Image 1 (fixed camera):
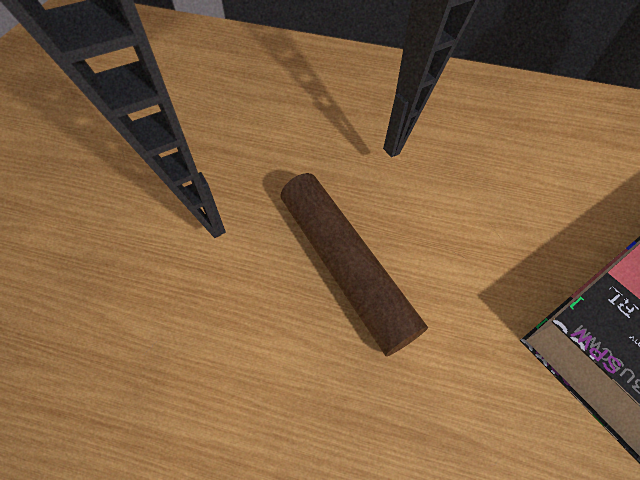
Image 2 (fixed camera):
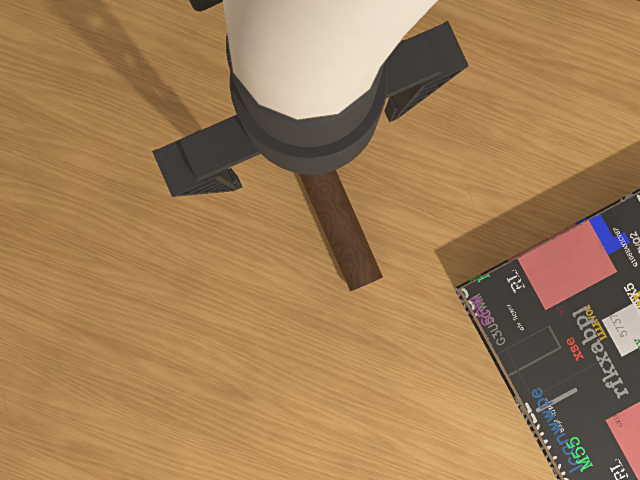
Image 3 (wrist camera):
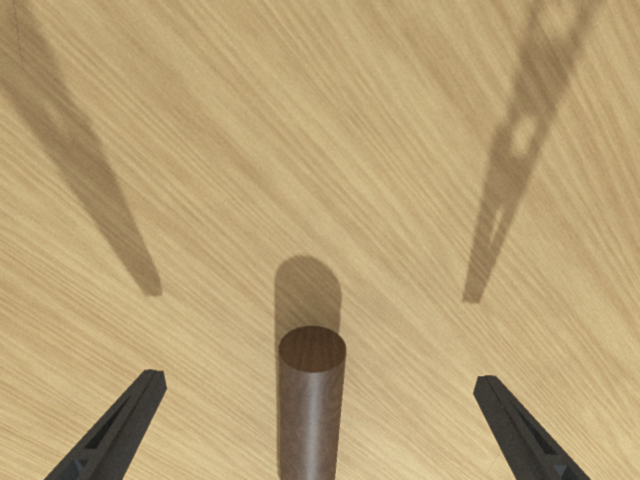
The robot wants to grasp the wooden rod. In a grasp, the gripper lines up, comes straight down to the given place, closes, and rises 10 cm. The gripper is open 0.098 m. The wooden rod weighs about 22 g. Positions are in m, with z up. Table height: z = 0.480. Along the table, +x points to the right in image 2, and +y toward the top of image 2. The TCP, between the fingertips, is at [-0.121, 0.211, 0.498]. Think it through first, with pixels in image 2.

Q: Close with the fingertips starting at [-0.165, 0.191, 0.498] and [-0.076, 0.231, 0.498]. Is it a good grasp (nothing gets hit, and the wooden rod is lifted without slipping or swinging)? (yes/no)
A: Open fingertips: [240, 181] and [386, 116]
Their height above the table: 0.018 m
Way in: clear.
The fingers overlap it by 0.004 m from their tips.
They meet a corner or a slope.
That's too steep for friction to hold.
Answer: no
